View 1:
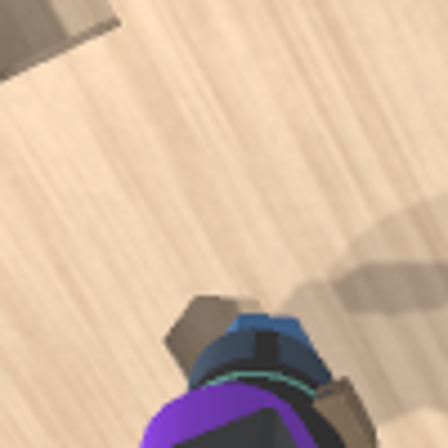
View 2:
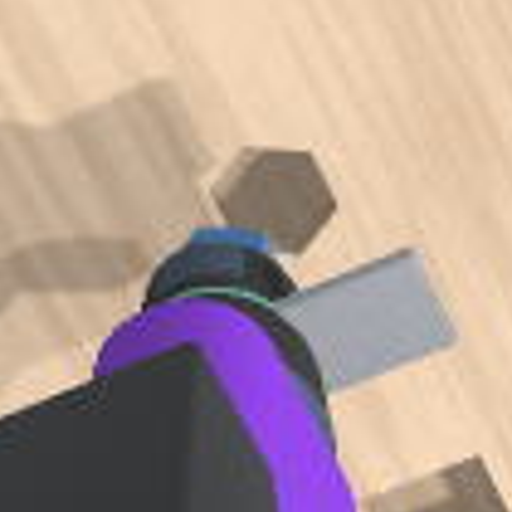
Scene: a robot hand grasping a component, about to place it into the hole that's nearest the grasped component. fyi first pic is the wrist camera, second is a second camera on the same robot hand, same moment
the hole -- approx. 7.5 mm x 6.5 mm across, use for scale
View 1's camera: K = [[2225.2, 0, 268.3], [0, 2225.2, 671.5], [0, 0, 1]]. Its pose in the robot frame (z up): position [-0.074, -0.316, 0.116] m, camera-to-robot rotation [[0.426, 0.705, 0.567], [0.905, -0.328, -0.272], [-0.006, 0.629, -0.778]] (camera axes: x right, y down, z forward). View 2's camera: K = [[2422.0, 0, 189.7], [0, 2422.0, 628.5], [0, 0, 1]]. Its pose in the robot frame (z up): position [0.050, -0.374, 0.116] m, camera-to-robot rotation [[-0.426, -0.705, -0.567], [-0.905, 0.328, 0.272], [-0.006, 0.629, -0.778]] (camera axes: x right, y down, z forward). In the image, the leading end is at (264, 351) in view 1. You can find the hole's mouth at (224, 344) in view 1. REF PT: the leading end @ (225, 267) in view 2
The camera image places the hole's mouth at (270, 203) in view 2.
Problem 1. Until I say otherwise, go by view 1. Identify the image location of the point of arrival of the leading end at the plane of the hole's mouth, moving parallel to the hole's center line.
(265, 318)

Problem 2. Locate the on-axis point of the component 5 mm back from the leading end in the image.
(264, 395)

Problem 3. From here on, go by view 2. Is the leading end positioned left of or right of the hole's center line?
Left

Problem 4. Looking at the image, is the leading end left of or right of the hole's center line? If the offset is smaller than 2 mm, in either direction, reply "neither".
Left

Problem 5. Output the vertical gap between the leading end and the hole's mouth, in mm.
3.9 mm

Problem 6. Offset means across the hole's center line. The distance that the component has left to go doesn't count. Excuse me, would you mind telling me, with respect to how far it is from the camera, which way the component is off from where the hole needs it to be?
Too far from the camera

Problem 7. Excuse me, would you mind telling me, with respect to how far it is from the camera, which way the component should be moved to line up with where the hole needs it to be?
Nearer the camera

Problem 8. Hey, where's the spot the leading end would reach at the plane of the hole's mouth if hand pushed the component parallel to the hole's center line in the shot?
(225, 232)

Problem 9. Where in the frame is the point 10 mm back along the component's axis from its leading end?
(226, 366)
